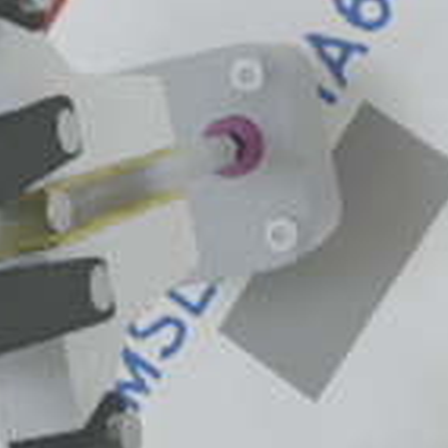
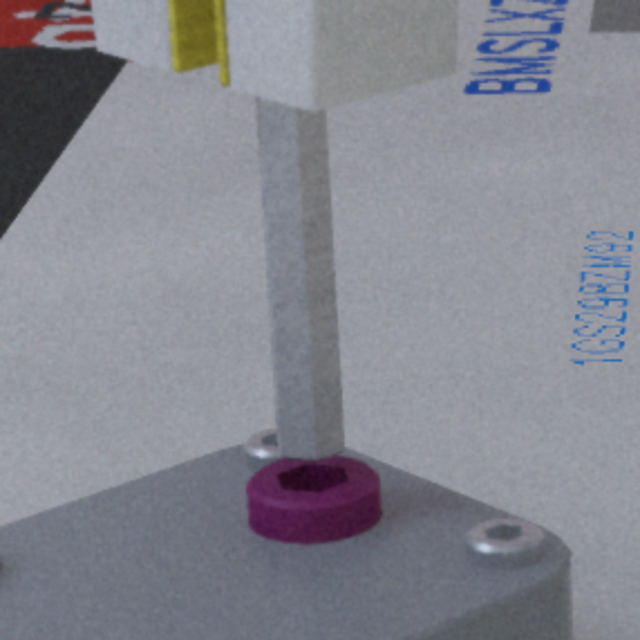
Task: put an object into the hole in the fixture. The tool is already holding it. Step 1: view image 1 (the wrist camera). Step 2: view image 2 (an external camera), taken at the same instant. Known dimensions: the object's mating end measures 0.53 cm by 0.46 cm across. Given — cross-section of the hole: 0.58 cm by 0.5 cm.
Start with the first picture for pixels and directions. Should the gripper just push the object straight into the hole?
Yes. It's lined up and straight, so push it straight in.
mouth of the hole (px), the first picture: (228,147)
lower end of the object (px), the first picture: (223,149)
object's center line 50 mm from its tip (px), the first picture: (69,204)
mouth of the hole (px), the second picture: (312,477)
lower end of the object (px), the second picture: (311,450)
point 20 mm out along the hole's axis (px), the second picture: (297,215)
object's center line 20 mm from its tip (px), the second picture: (295,187)
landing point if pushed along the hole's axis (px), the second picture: (312,477)
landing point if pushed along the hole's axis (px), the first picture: (228,147)
